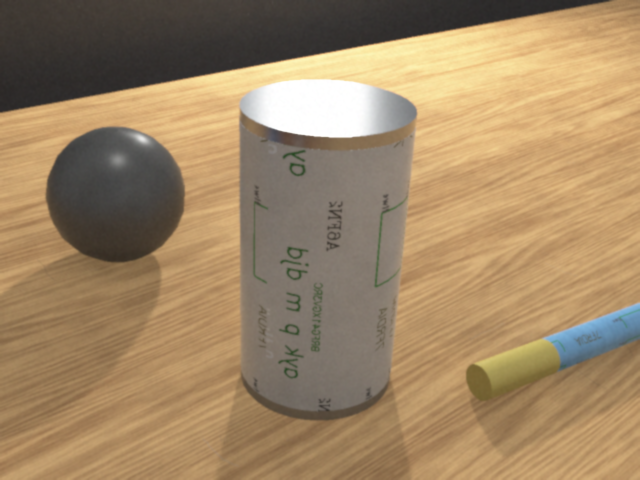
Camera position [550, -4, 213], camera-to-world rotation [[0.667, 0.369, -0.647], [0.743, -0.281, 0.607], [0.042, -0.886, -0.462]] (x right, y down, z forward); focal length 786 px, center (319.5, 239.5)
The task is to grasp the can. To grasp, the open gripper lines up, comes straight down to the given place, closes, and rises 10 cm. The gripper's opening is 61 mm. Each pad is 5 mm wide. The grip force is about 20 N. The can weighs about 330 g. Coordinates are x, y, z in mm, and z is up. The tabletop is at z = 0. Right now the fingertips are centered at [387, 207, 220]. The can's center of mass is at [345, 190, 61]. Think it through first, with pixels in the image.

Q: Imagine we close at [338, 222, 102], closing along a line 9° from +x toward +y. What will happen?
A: Open fingertips: [316, 117] and [435, 154]
Their height above the table: 102 mm
Way in: clear.
The fingers overlap it by 20 mm from their tips.
They meet a corner or a slope.
That's too steep for friction to hold.
Answer: It slips out as the fingers close.
